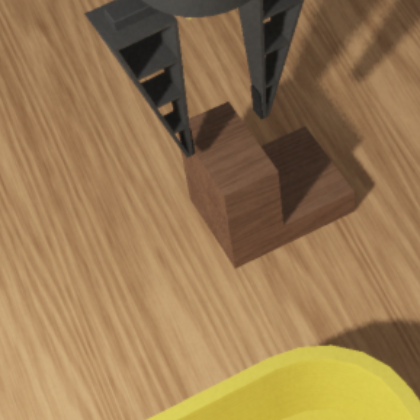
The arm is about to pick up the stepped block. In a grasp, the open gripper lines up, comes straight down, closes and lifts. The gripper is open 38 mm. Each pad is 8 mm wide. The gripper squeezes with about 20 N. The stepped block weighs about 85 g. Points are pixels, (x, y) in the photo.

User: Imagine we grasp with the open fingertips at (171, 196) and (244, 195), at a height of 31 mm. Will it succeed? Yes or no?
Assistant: No
